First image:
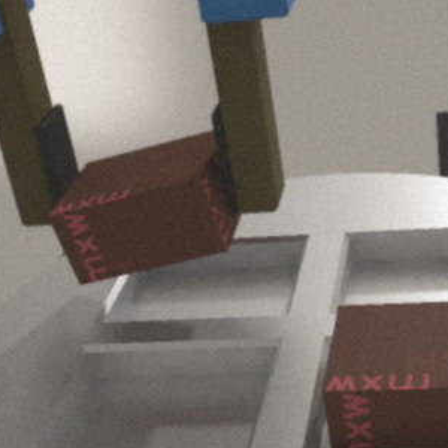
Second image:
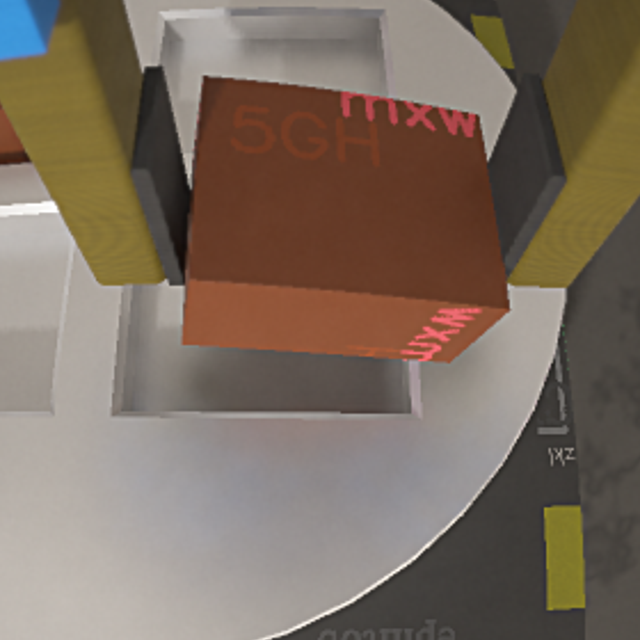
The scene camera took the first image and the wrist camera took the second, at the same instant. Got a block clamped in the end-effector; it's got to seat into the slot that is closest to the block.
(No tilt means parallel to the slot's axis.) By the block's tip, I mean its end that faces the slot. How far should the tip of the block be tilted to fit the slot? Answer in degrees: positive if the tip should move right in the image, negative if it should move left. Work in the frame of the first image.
-10°
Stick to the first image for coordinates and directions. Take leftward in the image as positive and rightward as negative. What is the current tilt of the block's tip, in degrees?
-10°
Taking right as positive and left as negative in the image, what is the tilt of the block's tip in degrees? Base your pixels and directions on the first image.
10°
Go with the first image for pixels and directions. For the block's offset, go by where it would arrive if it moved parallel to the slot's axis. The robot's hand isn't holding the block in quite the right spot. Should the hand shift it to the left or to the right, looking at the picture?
It should shift it to the right.
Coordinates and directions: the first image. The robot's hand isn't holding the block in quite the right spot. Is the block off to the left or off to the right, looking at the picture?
It's off to the left.
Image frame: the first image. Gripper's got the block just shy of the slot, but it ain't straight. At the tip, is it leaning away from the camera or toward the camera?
Toward
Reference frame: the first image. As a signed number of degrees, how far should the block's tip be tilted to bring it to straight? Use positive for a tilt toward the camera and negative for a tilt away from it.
-3°
